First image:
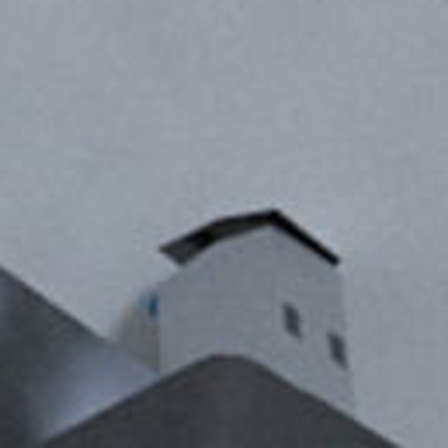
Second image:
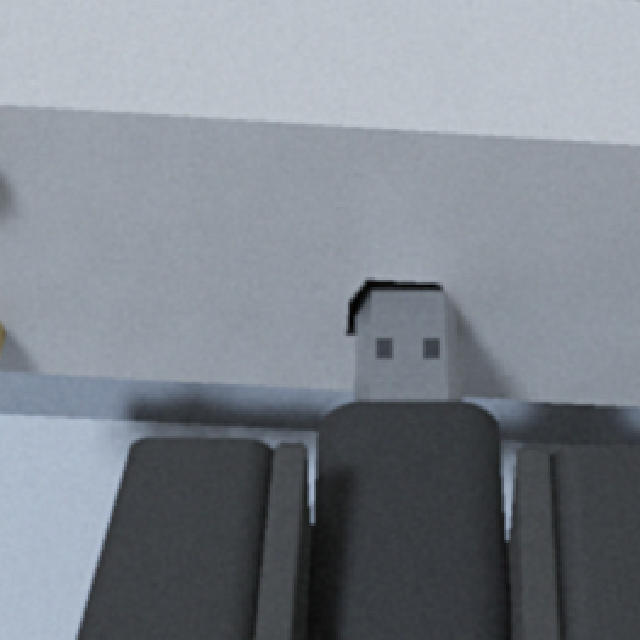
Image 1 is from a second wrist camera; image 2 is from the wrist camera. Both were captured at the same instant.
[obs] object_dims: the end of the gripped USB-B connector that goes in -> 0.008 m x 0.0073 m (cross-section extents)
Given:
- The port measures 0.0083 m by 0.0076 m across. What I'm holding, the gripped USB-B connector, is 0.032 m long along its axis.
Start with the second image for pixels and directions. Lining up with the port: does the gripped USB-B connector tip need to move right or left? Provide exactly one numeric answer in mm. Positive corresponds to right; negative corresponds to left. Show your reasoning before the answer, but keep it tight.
Leading end at (407, 321), port at (400, 310)
Gap along the axis ≈ 0.6 mm
Pushed straight in, it lands at (407, 314)
Its miss has a component of 7.6 px right
Scale that way ≈ 12.63 px/mm
Offset = 7.6 / 12.63 = 0.6 mm
=> -0.6

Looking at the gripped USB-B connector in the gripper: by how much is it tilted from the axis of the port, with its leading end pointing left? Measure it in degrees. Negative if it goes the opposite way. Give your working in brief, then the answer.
Leading end at (407, 321)
20 mm back along its center line: (408, 562)
If it were straight, that would be at (400, 581)
The difference has a component of 7.8 px right
At about 14.82 px/mm, that's 7.8 / 14.82 = 0.5 mm
Its rear end leans asin(0.5 / 20) = 1° that way, so its leading end points left
=> 1

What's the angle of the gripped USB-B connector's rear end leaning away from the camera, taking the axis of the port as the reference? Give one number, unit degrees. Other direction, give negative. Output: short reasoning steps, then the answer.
Leading end at (407, 321)
20 mm back along its center line: (408, 562)
If it were straight, that would be at (400, 581)
The difference has a component of 17.5 px towards the camera
At about 7.45 px/mm, that's 17.5 / 7.45 = 2.3 mm
Its rear end leans asin(2.3 / 20) = 7° that way, so its leading end points away from the camera
=> -7

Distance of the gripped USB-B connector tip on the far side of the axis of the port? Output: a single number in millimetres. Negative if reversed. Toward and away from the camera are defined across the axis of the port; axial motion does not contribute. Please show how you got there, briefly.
The second image: leading end at (407, 321), port at (400, 310)
The first image: leading end at (256, 278), port at (256, 259)
Let g be the gap along the axis, d the offset away from the second image's camera, and s the offset to the right in the second image
s ≈ 0.6 mm
In the second image it looks 0.8 mm out along the axis: 0.82 g + 0.57 d = 0.8
In the first image it looks 0.1 mm across the axis (right is positive): -0.72 d + 0.7 s = 0.1
Solving: g = 0.7 mm, d = 0.4 mm
=> 0.4

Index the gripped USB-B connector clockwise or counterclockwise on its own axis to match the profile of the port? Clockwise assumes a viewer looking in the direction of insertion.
Clockwise

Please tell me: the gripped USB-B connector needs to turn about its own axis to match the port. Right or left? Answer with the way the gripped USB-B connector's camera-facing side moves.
Right
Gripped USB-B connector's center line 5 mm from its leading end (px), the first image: (262, 357)
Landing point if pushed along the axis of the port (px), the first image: (257, 268)

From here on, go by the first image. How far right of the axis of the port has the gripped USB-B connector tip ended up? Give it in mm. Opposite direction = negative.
0.1

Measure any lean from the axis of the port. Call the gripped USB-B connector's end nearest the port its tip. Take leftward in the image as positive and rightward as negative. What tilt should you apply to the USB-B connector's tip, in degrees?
-6°

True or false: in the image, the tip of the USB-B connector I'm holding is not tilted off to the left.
False
